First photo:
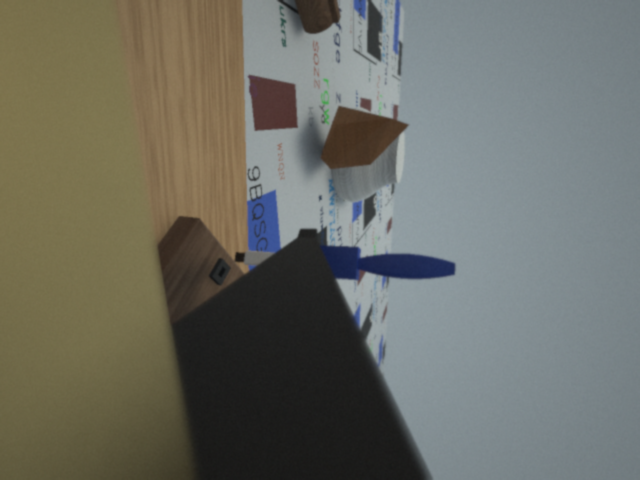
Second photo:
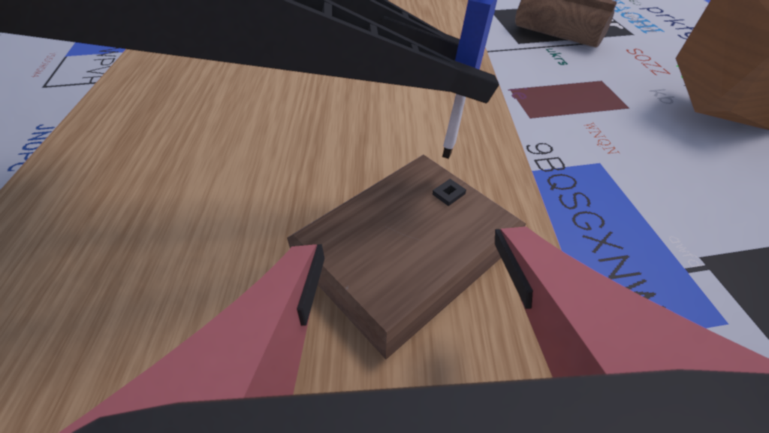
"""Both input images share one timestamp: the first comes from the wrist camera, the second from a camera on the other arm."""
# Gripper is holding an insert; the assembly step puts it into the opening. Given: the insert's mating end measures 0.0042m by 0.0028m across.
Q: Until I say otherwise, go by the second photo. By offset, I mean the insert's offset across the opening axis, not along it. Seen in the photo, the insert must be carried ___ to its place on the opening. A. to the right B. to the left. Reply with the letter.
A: A

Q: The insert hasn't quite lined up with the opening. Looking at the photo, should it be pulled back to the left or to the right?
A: It should be pulled back to the right.

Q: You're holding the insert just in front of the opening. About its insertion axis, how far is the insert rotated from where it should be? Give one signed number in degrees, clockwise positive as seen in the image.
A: -26°

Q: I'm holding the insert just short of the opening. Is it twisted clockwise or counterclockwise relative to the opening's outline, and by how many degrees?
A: Counterclockwise, 26 degrees.

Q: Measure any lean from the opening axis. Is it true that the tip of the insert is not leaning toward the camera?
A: No

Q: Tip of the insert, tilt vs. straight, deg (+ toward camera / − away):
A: 5°

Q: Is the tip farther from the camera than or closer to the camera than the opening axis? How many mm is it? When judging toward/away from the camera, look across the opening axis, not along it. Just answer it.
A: Farther, 8.4 mm

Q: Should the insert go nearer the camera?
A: Yes

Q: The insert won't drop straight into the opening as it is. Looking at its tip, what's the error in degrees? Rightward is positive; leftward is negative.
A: -4°

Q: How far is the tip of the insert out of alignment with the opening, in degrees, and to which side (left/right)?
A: 4 degrees, left

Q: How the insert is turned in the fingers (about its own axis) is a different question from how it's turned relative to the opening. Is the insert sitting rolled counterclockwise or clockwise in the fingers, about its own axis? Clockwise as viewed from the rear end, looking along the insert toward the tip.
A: Clockwise
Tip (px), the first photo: [236, 257]
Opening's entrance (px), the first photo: [222, 272]
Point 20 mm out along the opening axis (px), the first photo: [258, 278]
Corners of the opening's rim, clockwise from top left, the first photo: [222, 266], [225, 269], [221, 277], [218, 274]
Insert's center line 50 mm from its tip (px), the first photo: [345, 263]
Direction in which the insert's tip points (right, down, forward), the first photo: [-0.95, -0.03, 0.31]
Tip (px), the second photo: [446, 155]
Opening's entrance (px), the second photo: [449, 189]
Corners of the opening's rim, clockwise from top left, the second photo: [442, 190], [450, 185], [456, 189], [448, 194]
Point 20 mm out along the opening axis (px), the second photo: [456, 148]
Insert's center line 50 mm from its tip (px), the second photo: [479, 15]
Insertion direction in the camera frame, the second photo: [0.00, 0.66, 0.75]
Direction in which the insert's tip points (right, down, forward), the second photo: [-0.08, 0.71, 0.70]
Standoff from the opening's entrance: 9.5 mm
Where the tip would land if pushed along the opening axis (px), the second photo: [443, 174]
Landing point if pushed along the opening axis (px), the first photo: [219, 254]
